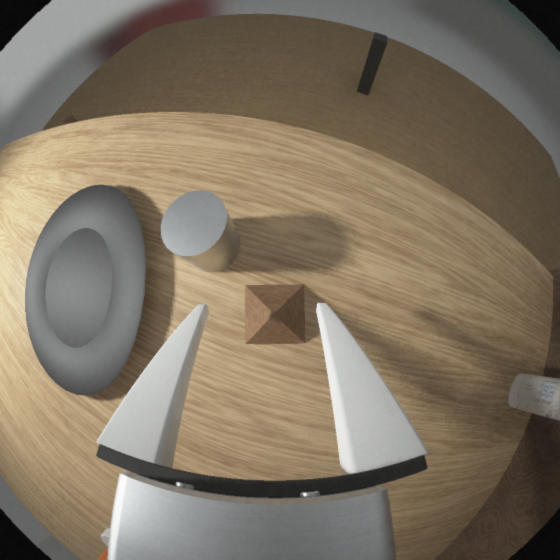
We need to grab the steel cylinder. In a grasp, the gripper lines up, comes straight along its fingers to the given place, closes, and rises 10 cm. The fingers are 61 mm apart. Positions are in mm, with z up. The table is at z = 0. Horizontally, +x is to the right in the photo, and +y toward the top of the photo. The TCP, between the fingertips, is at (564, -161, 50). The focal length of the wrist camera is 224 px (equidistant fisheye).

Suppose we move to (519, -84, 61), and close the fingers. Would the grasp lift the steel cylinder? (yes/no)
no

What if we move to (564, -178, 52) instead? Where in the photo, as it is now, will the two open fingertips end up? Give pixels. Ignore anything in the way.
(206, 338) and (317, 338)

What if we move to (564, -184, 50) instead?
(207, 347) and (316, 347)

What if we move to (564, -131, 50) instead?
(210, 256) and (315, 254)

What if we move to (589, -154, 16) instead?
(257, 300) and (343, 298)

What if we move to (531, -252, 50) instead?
(167, 440) and (259, 452)

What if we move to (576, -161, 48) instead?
(228, 308) and (336, 307)

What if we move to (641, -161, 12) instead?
(329, 310) and (401, 306)
